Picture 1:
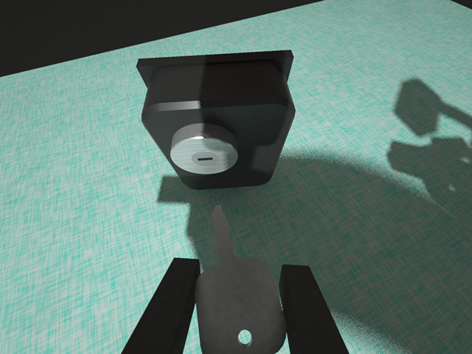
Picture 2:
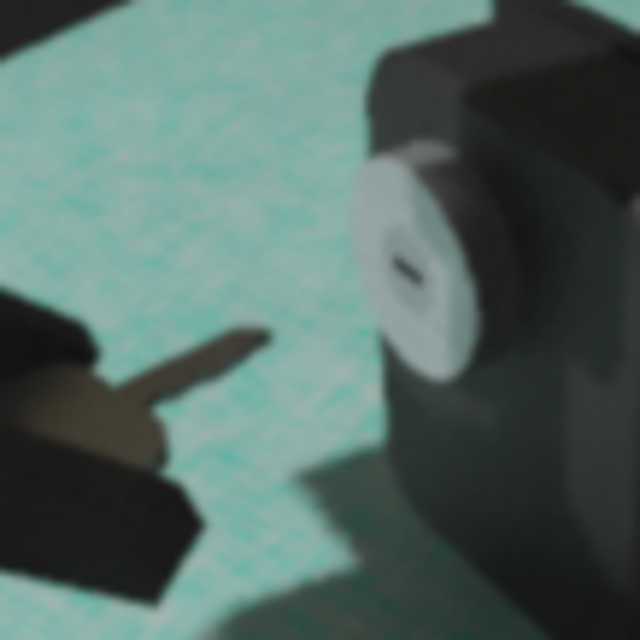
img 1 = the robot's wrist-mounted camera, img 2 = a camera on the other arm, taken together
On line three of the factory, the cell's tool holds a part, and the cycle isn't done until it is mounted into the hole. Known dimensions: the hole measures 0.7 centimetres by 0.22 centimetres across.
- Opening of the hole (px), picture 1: (205, 159)
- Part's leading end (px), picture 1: (218, 205)
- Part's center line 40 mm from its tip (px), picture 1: (243, 330)
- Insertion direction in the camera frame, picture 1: [-0.07, -0.89, 0.45]
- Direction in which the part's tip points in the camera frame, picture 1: [-0.23, -0.86, 0.45]
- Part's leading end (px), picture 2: (268, 334)
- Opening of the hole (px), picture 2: (407, 270)
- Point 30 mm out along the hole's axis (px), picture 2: (207, 345)
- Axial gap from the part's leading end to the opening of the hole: 24 mm
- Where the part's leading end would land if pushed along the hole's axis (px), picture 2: (431, 273)
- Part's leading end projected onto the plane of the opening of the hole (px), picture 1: (217, 155)

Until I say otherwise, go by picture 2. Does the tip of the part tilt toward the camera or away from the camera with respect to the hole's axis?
Away

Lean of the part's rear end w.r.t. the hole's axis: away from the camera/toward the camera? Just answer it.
Toward

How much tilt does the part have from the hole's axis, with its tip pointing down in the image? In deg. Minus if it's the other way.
-5

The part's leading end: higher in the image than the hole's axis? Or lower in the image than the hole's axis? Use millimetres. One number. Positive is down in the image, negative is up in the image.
1

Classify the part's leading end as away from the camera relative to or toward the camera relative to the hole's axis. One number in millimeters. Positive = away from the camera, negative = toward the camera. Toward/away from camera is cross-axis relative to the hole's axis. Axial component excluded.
-6

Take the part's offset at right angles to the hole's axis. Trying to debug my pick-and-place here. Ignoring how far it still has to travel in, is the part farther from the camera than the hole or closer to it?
Closer

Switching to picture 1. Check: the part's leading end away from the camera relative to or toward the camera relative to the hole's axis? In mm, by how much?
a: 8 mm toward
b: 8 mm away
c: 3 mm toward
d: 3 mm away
c

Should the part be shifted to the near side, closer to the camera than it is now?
No
